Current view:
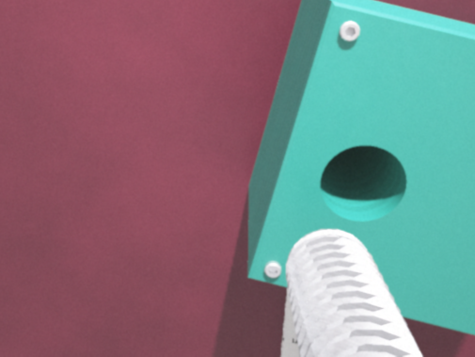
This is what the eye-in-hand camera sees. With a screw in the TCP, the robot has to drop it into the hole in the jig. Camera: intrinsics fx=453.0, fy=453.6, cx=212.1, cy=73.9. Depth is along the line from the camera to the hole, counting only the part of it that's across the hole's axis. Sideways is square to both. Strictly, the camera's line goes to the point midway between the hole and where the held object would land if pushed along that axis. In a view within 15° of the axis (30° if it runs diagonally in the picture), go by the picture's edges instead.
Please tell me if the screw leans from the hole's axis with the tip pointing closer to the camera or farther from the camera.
Farther
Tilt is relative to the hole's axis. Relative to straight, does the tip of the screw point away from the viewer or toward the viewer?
away
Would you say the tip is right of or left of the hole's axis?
Left
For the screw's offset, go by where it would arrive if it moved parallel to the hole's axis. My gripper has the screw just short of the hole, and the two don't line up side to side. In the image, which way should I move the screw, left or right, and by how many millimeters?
Right, 14.1 mm
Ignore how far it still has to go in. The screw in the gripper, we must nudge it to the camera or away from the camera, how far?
To the camera, 9.7 mm.
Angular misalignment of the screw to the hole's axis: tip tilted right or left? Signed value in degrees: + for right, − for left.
-4
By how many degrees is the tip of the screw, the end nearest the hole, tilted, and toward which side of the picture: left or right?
4° to the left
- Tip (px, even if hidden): (328, 267)
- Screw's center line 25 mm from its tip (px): (355, 348)
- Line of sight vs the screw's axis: 33°
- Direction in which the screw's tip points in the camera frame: [0.06, -0.15, 0.99]
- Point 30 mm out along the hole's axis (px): (401, 265)
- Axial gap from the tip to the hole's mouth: 13.7 mm
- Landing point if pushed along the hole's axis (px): (319, 231)
